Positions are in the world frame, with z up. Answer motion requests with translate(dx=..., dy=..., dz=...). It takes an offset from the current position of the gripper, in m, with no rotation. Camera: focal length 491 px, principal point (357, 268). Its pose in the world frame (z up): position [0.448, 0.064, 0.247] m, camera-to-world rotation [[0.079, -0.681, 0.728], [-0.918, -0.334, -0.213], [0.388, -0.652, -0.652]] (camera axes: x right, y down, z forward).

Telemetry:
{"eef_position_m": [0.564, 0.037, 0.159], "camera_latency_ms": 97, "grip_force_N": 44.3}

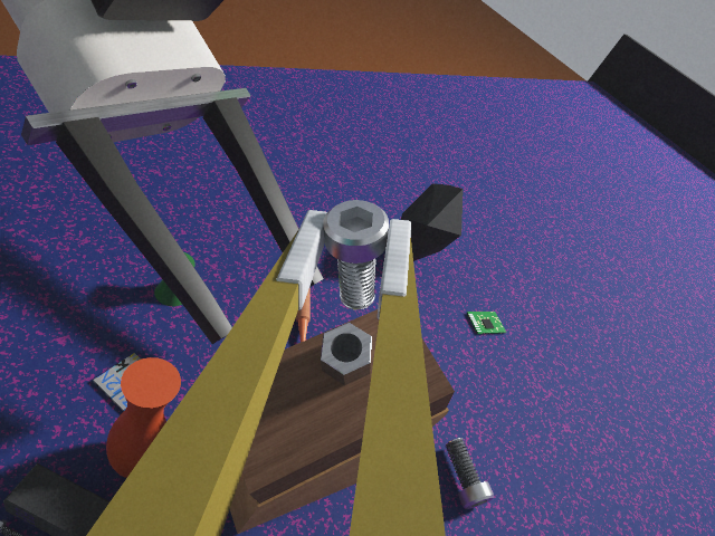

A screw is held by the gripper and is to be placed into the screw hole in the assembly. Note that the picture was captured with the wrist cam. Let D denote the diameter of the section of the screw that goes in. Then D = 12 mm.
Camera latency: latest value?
97 ms

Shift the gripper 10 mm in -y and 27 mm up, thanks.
translate(dx=0.000, dy=-0.010, dz=0.027)

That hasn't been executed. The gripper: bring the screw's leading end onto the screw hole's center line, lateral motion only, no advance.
translate(dx=0.000, dy=0.004, dz=-0.002)
